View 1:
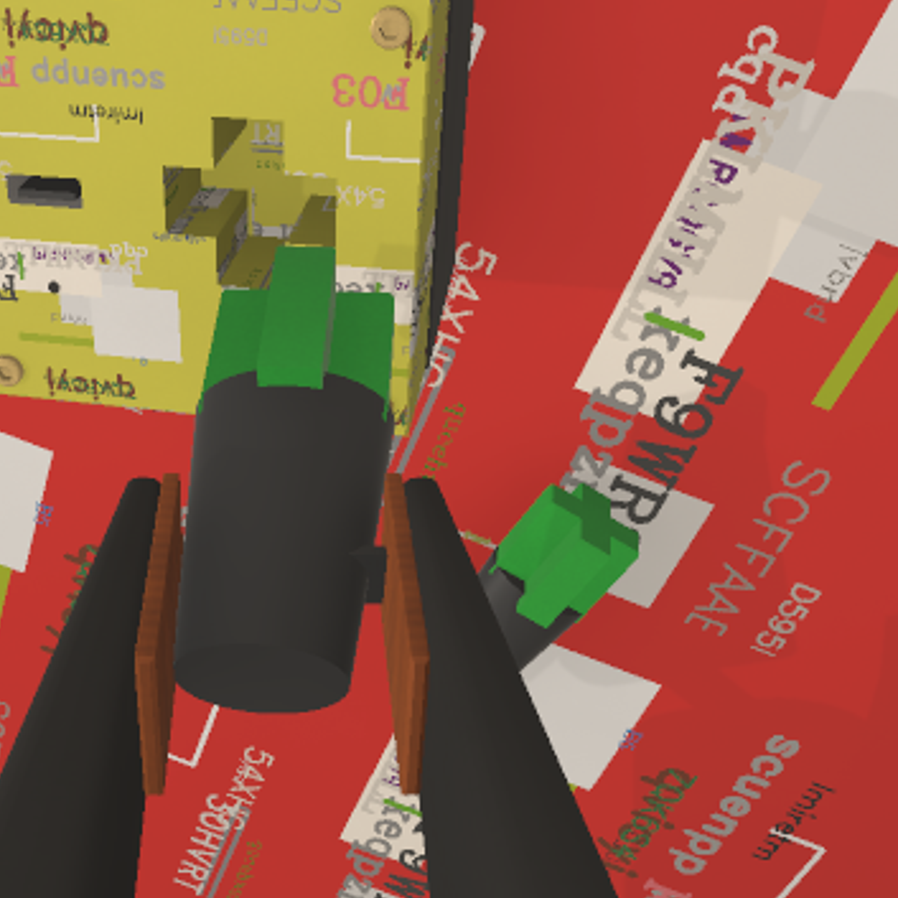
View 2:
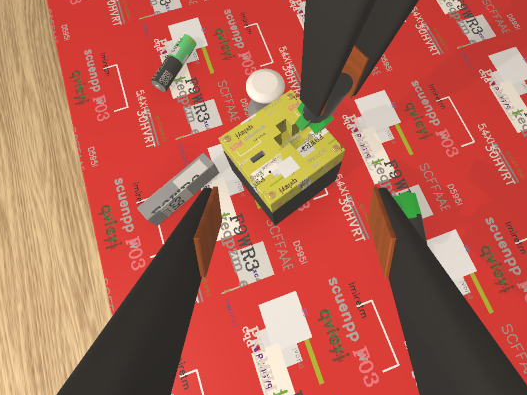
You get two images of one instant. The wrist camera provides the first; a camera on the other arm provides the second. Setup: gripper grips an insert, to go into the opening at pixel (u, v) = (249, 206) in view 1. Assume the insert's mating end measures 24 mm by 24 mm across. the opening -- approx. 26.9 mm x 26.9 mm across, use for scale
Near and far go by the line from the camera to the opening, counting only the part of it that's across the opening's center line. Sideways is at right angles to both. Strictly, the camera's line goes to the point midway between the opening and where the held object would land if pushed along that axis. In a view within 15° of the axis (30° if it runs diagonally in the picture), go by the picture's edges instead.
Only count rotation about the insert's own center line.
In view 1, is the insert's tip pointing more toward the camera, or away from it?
away
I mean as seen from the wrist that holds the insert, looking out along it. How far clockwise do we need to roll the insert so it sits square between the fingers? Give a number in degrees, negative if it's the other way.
3
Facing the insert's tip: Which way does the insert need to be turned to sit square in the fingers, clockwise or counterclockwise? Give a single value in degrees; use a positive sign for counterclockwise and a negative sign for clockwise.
3
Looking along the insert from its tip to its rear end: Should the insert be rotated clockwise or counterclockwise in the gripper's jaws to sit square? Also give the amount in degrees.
3° counterclockwise
